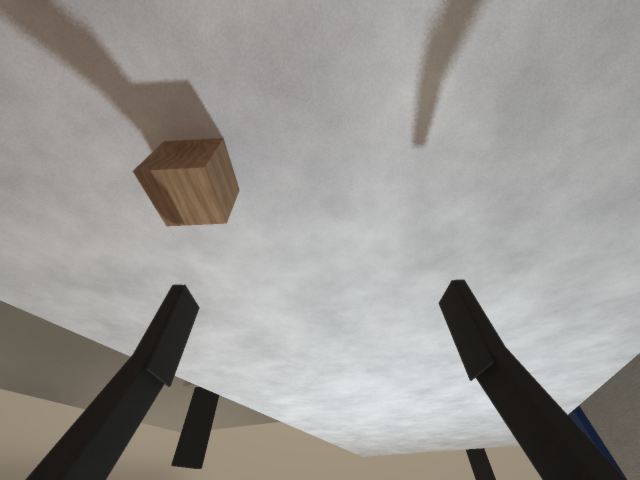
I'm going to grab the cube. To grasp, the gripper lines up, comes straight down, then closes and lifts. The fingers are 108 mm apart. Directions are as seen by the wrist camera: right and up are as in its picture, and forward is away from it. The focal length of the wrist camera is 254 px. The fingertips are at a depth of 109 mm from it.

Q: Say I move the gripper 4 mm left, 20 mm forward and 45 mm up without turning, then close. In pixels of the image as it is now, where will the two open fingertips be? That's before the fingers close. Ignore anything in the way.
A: (205, 199) and (417, 195)

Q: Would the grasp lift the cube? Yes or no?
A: No
